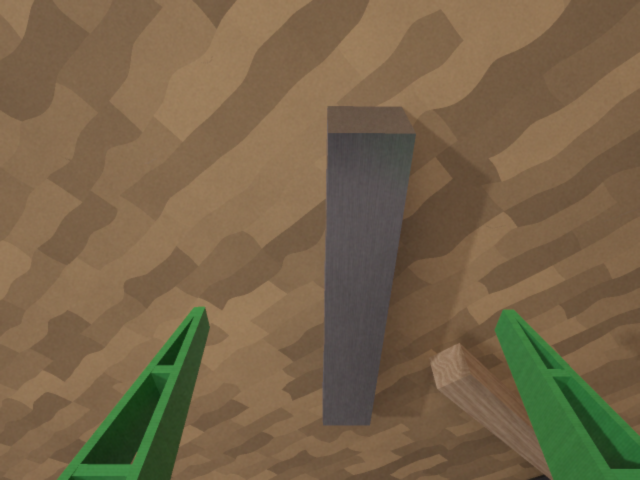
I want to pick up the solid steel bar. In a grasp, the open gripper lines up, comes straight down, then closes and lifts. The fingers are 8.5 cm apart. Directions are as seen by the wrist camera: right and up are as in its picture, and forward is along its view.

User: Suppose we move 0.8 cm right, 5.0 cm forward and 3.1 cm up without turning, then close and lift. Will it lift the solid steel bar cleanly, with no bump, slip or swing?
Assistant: No

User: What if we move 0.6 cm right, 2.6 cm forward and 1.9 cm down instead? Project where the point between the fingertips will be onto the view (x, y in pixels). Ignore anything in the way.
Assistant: (364, 357)

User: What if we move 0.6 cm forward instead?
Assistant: (351, 314)
